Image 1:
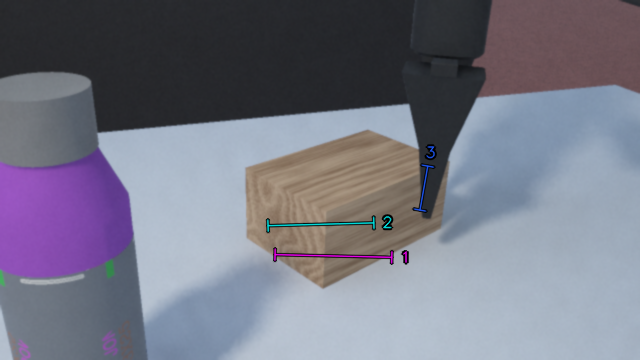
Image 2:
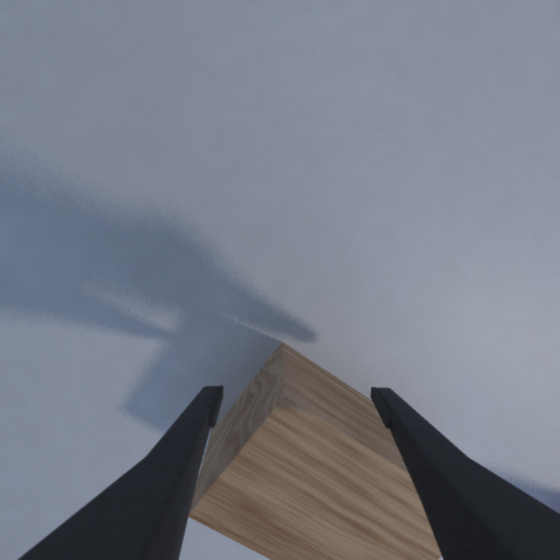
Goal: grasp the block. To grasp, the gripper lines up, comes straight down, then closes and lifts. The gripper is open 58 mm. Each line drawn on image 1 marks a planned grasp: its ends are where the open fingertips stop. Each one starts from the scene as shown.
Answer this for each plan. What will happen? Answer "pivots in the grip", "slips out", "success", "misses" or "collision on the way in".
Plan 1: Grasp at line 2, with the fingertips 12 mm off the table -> collision on the way in
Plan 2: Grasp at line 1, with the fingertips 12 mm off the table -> slips out
